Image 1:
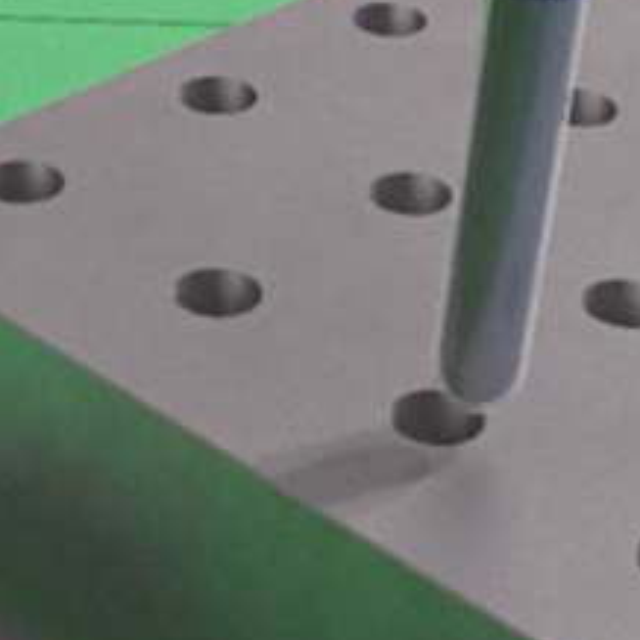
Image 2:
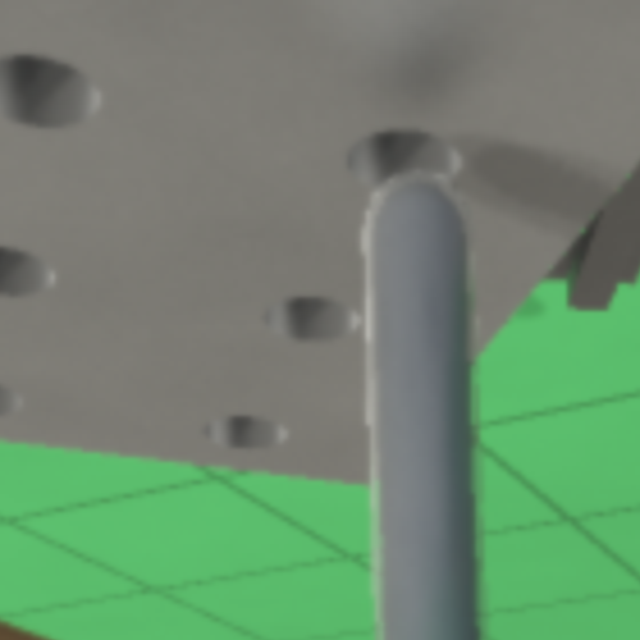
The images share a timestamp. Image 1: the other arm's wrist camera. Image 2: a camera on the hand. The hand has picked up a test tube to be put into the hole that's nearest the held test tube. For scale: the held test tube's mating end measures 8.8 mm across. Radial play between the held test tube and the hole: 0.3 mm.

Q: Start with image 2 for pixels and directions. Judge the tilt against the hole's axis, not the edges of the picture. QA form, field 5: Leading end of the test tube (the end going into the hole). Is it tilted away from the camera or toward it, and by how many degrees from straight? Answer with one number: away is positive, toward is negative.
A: 3°
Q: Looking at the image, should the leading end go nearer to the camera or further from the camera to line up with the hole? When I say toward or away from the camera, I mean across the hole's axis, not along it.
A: further
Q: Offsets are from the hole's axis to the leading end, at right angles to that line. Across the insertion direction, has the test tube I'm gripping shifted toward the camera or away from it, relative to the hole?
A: It has shifted toward the camera.
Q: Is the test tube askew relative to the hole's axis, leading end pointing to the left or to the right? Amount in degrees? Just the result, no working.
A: left, 1 degree
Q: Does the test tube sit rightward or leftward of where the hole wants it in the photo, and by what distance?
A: Rightward, 1.1 mm
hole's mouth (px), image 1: (437, 417)
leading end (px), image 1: (472, 402)
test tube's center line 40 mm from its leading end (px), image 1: (530, 34)
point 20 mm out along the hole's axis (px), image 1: (454, 239)
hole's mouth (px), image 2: (403, 162)
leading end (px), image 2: (417, 180)
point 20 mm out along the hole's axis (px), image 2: (404, 396)
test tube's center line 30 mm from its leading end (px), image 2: (428, 535)
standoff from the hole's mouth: 0.37 cm
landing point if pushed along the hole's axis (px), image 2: (416, 136)
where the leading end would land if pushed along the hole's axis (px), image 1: (469, 434)
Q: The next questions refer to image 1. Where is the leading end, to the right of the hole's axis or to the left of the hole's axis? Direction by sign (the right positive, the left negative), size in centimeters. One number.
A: 0.32
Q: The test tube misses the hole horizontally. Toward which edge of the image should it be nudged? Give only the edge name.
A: left
